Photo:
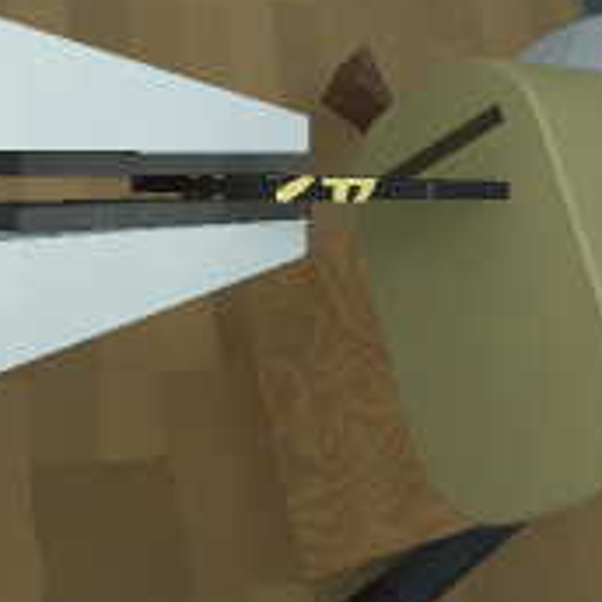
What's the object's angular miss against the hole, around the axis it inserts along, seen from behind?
24 degrees clockwise
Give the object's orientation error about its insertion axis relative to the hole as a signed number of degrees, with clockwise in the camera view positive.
24°
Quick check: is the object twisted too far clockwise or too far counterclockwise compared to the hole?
clockwise
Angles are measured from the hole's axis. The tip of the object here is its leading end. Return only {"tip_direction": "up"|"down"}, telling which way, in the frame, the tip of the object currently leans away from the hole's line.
{"tip_direction": "down"}
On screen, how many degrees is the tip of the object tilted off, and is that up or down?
2°, down
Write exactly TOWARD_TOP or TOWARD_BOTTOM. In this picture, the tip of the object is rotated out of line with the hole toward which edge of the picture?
TOWARD_BOTTOM
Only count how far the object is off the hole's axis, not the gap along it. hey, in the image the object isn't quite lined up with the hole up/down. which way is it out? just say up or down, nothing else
down
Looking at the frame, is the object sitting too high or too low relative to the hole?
Too low
